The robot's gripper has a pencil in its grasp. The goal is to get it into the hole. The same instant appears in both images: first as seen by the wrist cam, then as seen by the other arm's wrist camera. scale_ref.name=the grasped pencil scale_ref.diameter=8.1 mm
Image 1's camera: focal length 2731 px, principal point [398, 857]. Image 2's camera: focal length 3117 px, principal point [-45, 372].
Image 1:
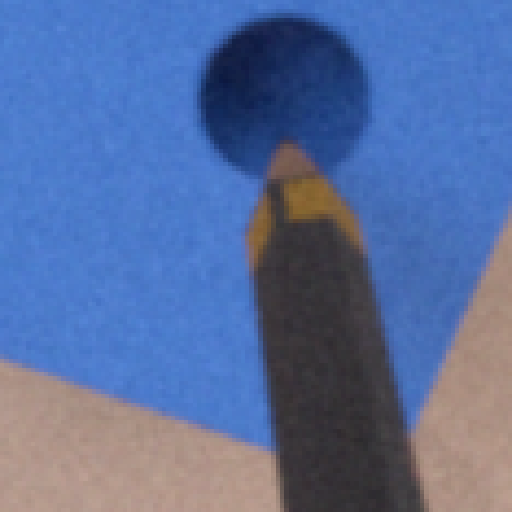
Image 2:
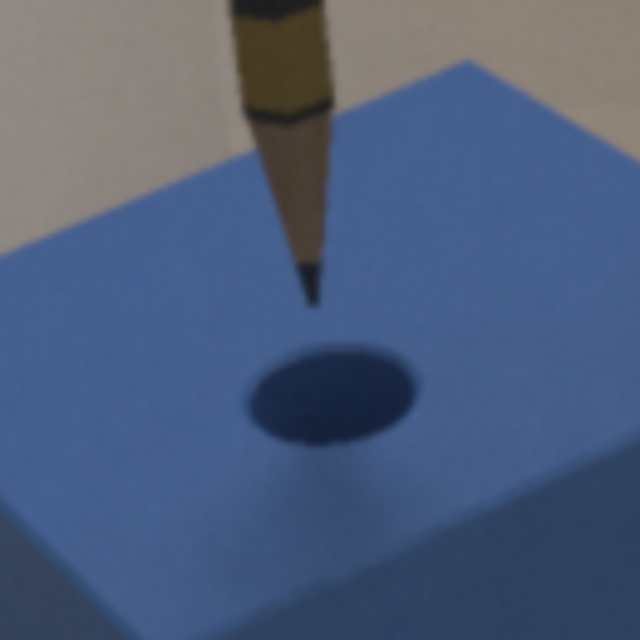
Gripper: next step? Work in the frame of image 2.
It's lined up and straight, so push it straight in.
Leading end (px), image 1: [285, 141]
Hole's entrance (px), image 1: [285, 104]
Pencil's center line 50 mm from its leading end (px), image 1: [333, 399]
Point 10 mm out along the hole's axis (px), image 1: [292, 144]
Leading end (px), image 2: [313, 305]
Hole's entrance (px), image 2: [331, 392]
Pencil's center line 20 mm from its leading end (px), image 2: [286, 83]
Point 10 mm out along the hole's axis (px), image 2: [318, 287]
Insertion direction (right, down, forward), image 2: [0.17, 0.83, 0.54]
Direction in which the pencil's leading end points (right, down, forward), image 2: [0.17, 0.83, 0.54]
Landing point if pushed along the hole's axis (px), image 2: [324, 393]
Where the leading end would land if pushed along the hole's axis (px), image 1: [279, 108]
